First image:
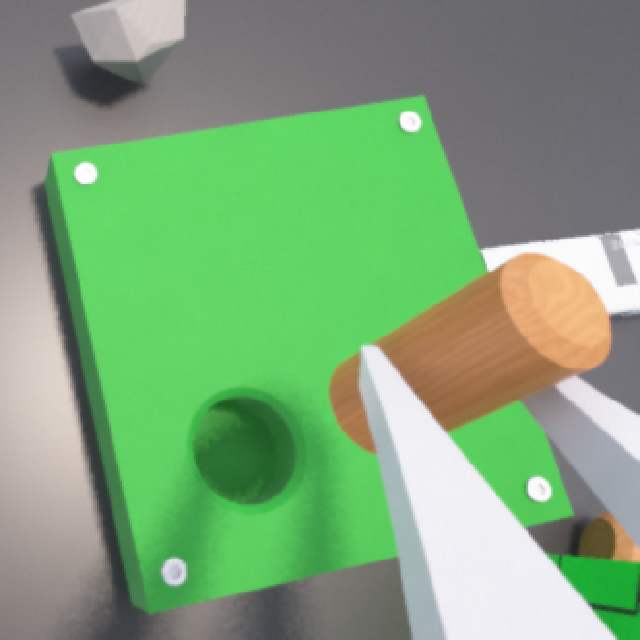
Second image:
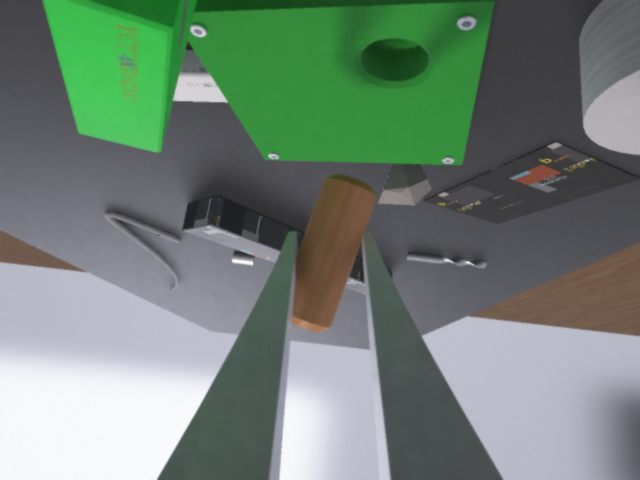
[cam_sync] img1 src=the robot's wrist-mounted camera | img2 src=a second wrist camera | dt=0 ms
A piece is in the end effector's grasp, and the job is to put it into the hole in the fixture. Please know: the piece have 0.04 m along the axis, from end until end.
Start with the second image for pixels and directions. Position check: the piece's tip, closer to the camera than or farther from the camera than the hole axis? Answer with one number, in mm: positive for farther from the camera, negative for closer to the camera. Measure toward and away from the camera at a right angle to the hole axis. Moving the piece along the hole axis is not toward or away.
+3
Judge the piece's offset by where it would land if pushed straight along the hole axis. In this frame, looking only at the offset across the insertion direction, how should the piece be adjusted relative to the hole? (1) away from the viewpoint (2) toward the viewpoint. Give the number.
2
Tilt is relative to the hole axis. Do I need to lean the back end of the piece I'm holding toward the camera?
Yes.
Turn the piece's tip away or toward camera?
away
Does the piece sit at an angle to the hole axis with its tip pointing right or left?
Right
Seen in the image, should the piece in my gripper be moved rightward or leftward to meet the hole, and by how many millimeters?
Rightward, 8 mm
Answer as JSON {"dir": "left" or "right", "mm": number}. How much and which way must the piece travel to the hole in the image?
{"dir": "right", "mm": 8}
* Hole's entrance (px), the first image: (247, 449)
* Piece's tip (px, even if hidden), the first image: (365, 409)
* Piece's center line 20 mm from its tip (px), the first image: (455, 362)
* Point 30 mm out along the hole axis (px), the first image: (306, 438)
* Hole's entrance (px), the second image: (393, 65)
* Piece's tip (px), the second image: (353, 181)
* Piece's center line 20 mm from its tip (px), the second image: (327, 253)
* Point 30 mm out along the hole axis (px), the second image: (385, 163)
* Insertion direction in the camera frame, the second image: [0.11, -0.95, 0.30]
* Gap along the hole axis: 34 mm
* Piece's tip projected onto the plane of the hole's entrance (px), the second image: (364, 71)
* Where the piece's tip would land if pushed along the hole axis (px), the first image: (287, 427)
